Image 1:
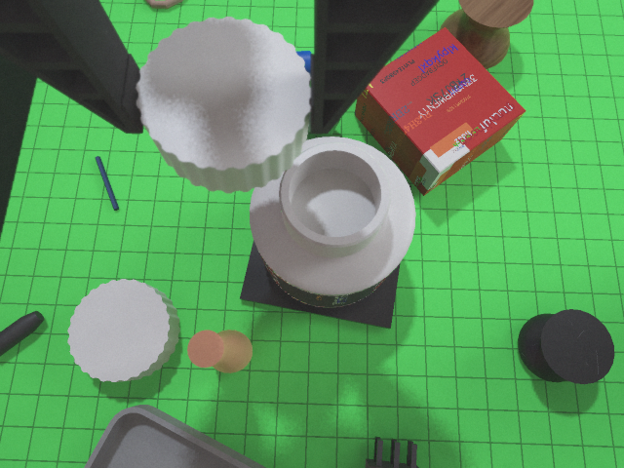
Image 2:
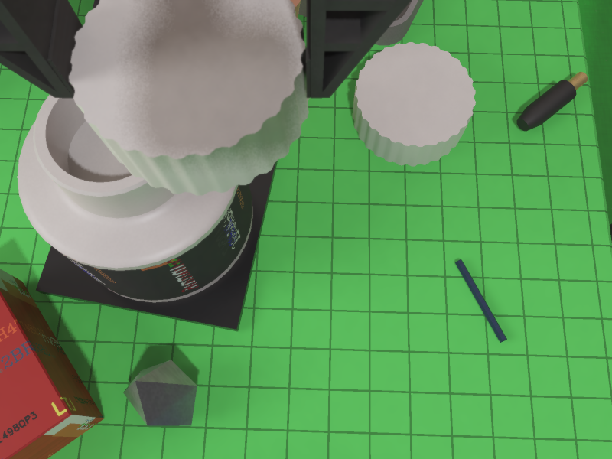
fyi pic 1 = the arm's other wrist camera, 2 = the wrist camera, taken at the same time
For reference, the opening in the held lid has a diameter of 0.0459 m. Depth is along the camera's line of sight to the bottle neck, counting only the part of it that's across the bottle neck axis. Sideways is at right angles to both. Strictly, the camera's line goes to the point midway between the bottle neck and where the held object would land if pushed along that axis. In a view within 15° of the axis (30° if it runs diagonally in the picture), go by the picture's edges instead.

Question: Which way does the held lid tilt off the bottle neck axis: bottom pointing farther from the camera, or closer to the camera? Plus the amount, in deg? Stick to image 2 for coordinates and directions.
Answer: 2 degrees closer

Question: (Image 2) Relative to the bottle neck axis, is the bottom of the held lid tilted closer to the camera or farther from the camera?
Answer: closer

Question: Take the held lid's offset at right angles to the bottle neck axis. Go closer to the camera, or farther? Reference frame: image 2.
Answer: Farther.

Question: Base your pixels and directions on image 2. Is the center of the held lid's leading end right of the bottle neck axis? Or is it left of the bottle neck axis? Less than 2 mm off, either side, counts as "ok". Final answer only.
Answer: right

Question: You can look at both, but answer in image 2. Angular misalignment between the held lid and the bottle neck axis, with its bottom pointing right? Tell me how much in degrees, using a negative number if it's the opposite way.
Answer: 3
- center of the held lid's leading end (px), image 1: [232, 121]
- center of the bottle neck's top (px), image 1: [335, 192]
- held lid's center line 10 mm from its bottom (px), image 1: [228, 104]
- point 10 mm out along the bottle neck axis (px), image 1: [336, 182]
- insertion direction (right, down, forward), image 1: [0.00, 0.27, 0.96]
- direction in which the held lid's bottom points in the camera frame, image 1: [-0.07, 0.26, 0.96]
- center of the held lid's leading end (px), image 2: [205, 98]
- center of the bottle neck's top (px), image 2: [107, 126]
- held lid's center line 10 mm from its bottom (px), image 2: [195, 73]
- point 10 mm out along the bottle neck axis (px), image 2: [96, 108]
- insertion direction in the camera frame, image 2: [0.00, 0.32, 0.95]
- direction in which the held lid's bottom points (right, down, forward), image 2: [0.07, 0.33, 0.94]
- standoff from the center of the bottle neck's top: 34.1 mm
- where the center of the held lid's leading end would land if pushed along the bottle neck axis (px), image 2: [224, 161]
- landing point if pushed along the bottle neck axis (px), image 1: [246, 165]

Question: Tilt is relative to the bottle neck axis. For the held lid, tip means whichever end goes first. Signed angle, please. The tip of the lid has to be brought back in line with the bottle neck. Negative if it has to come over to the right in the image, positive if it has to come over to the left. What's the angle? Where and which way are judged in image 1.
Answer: -4°
